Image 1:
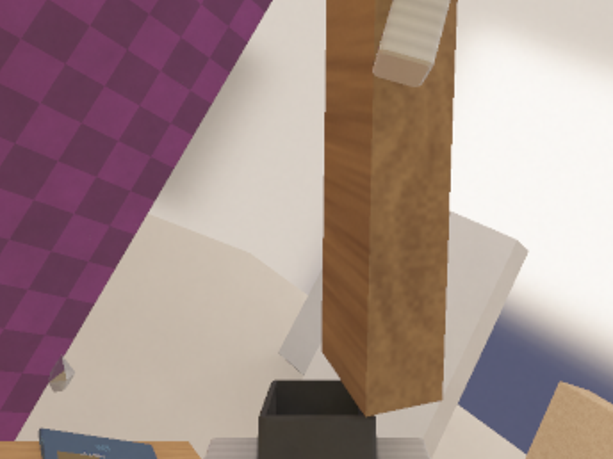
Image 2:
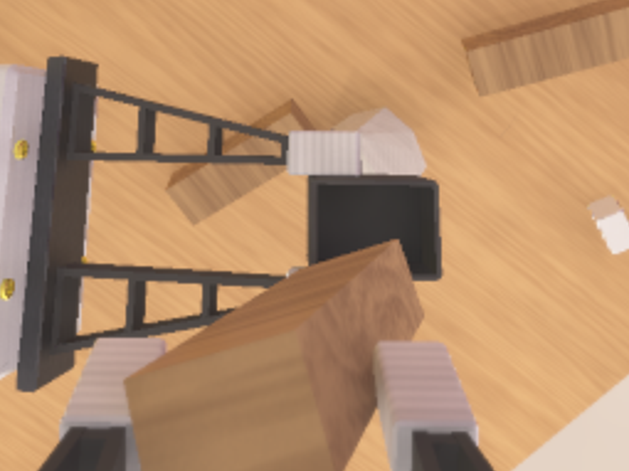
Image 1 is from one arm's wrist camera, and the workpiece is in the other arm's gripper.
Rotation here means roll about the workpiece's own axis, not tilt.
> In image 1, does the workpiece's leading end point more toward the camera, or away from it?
Away

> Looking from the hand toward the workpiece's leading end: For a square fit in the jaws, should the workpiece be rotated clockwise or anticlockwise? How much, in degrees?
Clockwise, 19°

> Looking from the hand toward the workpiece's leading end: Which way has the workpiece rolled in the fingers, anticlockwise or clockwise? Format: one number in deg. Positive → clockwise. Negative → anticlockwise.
-19
